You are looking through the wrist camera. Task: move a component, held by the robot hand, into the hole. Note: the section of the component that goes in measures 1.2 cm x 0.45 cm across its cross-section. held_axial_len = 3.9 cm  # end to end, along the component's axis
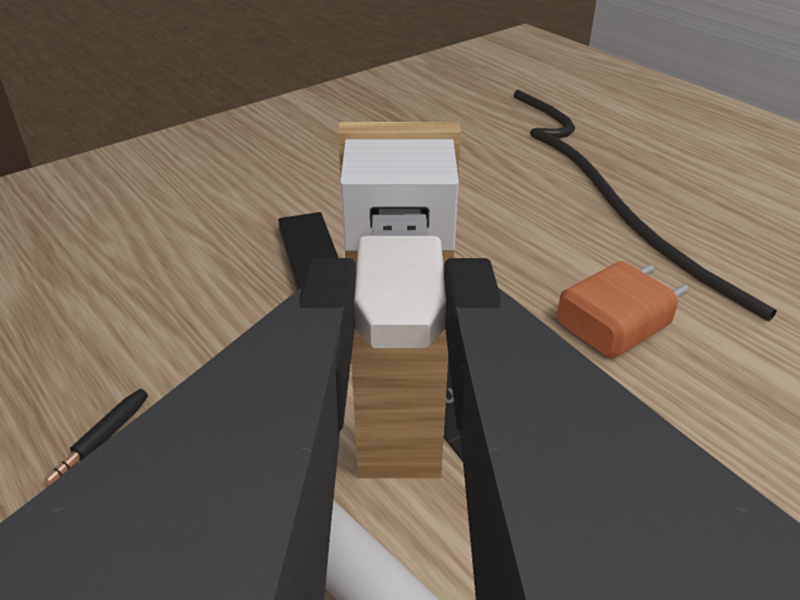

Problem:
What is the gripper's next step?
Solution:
It's lined up and straight, so push it straight in.
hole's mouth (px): (399,218)
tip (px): (399,222)
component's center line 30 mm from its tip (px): (400,306)
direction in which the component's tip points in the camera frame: [-0.01, -0.62, 0.78]
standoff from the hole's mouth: 1.8 mm
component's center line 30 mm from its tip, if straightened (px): (399,306)
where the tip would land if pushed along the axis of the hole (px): (399,218)
